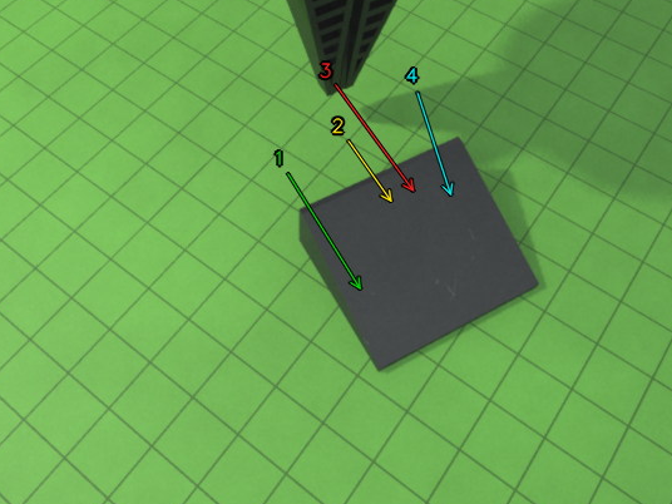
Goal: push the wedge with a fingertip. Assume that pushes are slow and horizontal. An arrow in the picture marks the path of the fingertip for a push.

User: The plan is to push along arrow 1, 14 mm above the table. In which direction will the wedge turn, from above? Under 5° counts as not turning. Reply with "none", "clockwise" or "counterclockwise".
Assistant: counterclockwise
